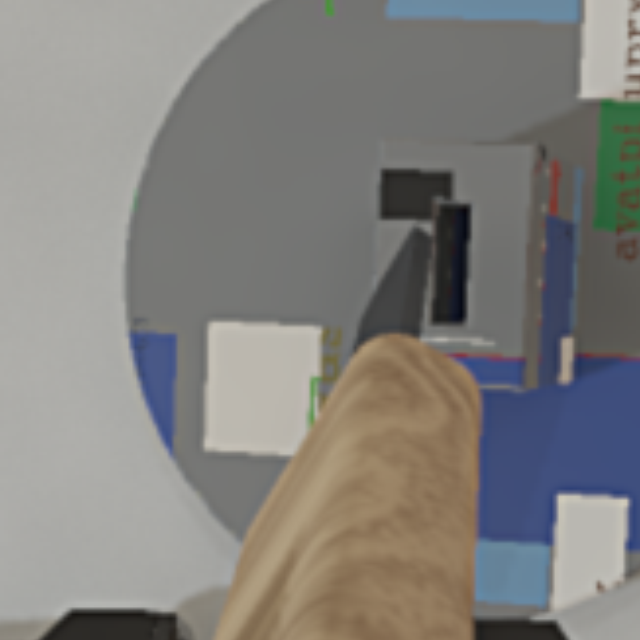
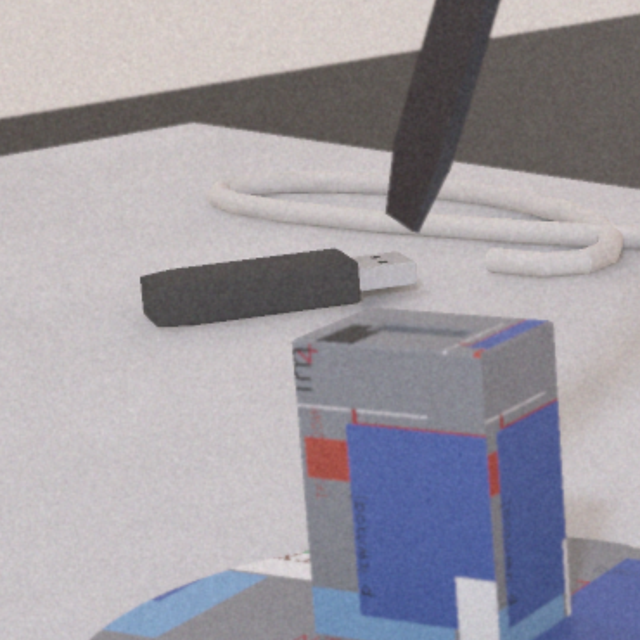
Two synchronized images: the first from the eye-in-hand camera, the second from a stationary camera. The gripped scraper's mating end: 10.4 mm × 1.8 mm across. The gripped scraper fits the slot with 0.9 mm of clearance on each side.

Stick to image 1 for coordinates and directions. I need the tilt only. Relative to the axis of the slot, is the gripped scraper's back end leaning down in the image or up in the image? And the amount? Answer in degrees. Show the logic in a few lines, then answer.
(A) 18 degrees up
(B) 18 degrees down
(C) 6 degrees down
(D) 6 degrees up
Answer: Leading end at [400, 255]
50 mm back along its center line: [366, 444]
If it were straight, that would be at [242, 230]
The difference has a component of 214.1 px down in the image
At about 14.13 px/mm, that's 214.1 / 14.13 = 15.2 mm
Its back end leans asin(15.2 / 50) = 18° that way, so its leading end points up in the image
Answer: B

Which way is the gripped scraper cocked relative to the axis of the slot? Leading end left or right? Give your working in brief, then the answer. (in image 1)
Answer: Leading end at [400, 255]
50 mm back along its center line: [366, 444]
If it were straight, that would be at [242, 230]
The difference has a component of 110.4 px right
At about 13.61 px/mm, that's 110.4 / 13.61 = 8.1 mm
Its back end leans asin(8.1 / 50) = 9° that way, so its leading end points left
Answer: left

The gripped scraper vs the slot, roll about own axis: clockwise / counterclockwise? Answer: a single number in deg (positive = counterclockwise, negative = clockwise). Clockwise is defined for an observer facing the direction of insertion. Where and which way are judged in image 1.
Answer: -30
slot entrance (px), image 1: [451, 263]
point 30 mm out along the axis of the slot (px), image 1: [382, 252]
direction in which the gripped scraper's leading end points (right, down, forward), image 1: [0.01, -0.39, 0.92]
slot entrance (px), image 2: [422, 329]
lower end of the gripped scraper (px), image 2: [401, 223]
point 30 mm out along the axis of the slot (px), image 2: [403, 64]
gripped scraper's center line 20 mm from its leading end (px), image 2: [452, 50]
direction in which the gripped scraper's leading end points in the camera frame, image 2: [-0.28, 0.93, 0.22]
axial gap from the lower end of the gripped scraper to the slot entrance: 12.7 mm
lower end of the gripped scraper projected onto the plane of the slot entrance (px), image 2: [409, 334]
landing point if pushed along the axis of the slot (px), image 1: [428, 260]

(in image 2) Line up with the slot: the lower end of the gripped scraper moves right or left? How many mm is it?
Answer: right, 1.5 mm
